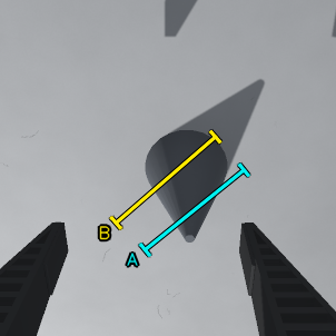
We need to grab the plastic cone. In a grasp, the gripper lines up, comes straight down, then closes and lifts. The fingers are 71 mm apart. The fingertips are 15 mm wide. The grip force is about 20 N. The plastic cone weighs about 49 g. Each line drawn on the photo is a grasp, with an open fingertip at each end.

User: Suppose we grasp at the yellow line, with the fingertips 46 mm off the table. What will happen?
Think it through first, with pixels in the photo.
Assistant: Open fingertips: (116, 222) and (215, 136)
Way in: clear.
Between the pads: nothing. They close 3 mm to the side of it.
Answer: The fingers miss it, and close on air.
